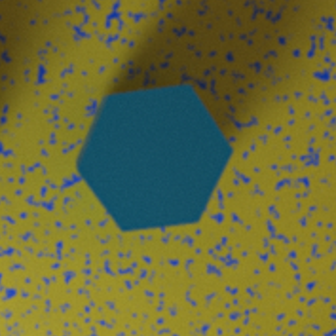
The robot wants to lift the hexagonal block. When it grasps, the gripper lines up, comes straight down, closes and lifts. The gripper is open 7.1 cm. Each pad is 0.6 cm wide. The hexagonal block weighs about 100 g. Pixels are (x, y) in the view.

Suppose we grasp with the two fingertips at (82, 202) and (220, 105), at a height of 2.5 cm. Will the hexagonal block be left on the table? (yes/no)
no
